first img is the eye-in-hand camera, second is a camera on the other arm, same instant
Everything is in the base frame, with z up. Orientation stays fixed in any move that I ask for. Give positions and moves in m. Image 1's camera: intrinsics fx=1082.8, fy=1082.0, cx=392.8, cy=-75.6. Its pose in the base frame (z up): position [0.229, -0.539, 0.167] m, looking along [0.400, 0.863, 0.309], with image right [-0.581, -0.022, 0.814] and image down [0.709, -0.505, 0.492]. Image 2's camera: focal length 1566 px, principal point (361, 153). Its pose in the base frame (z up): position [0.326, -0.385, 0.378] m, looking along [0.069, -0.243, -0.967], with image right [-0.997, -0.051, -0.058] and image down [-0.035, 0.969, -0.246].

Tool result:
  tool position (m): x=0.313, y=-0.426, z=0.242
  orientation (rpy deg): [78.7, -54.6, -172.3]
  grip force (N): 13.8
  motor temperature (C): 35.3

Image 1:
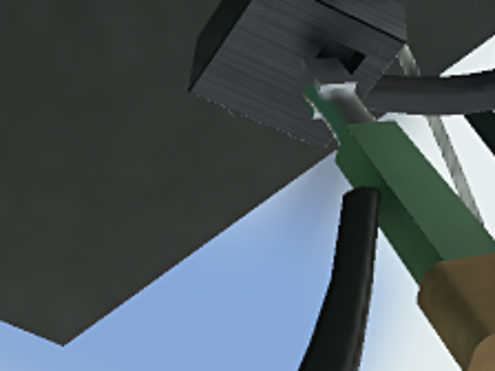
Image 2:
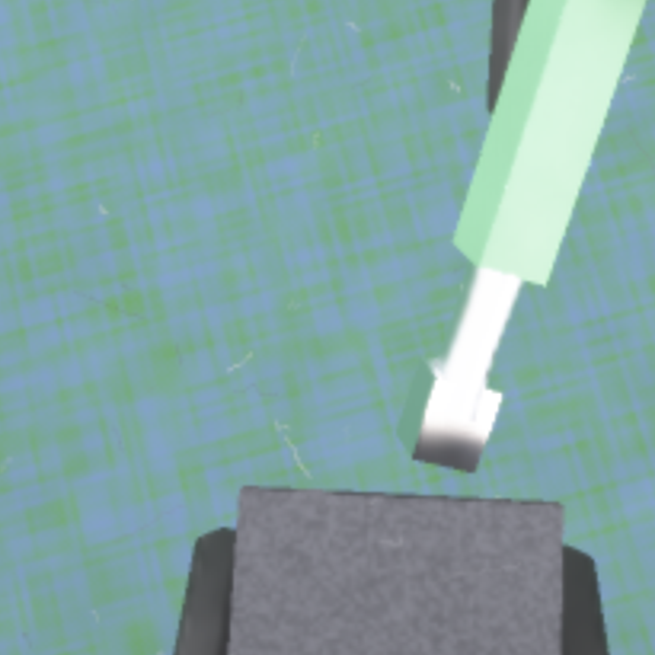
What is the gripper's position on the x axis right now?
0.313 m

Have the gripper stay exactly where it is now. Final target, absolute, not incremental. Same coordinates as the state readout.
x=0.313, y=-0.426, z=0.242

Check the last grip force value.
13.8 N
